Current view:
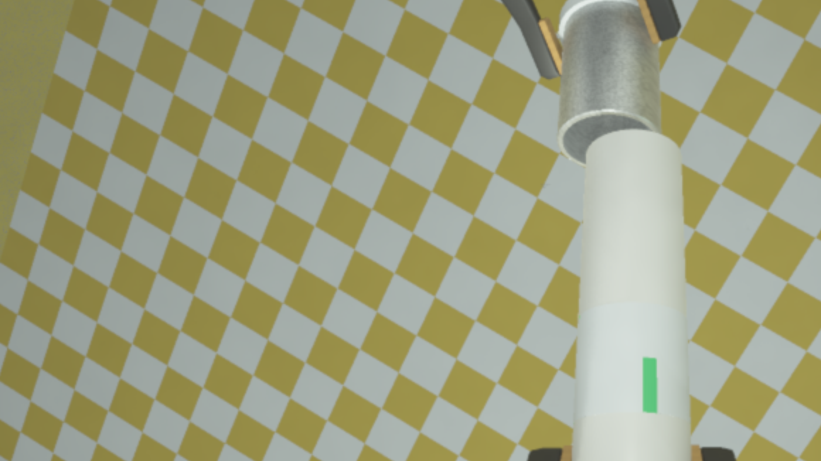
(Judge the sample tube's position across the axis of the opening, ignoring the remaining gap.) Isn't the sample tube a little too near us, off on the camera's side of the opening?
Yes
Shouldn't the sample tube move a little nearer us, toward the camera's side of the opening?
No
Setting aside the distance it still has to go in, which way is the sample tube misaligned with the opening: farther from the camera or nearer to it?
Nearer
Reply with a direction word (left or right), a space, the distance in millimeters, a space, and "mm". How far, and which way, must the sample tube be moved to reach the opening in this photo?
left 6.5 mm
